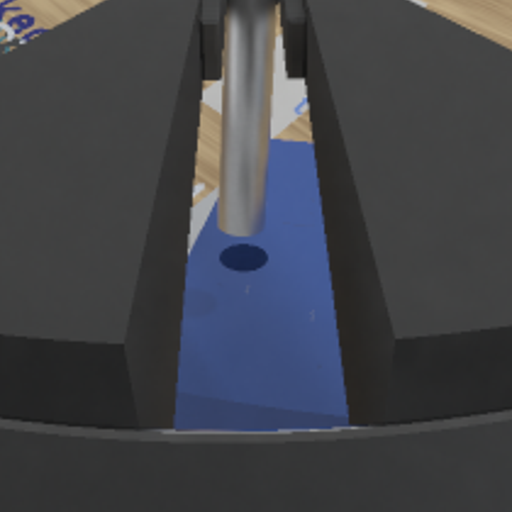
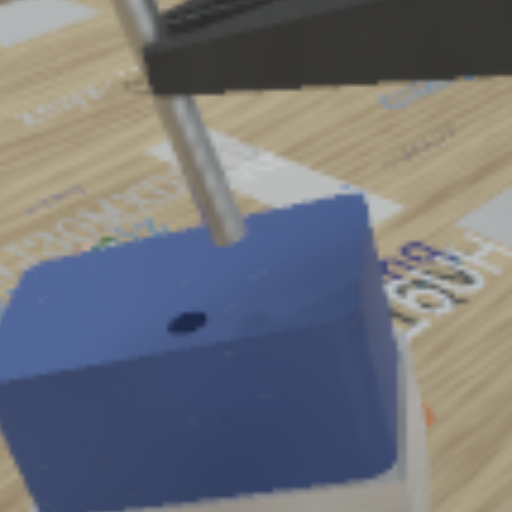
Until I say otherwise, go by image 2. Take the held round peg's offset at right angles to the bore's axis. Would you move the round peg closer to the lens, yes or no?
No

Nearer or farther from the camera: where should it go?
farther

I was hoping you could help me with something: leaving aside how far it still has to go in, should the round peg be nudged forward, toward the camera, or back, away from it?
back

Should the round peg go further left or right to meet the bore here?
left

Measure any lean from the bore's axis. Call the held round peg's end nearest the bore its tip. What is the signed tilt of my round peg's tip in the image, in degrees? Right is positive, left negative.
5.2°

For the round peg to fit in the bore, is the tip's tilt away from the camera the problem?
No

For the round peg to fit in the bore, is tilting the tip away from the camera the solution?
Yes
